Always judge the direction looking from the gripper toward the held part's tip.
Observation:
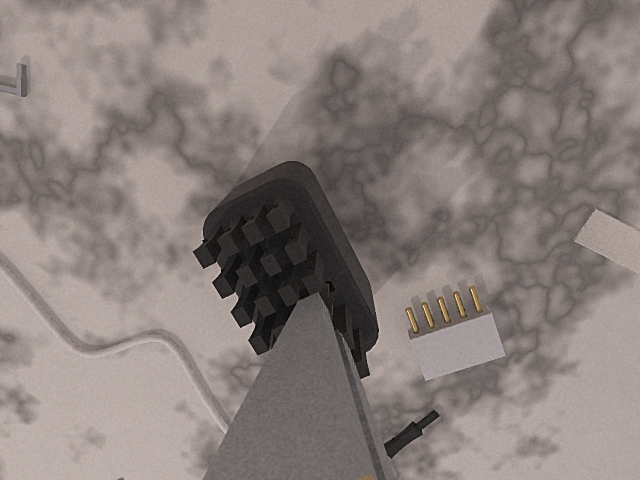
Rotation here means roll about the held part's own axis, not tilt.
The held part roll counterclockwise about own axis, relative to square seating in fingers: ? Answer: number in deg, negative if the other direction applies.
-28

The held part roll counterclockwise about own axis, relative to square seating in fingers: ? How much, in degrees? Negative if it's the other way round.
-28
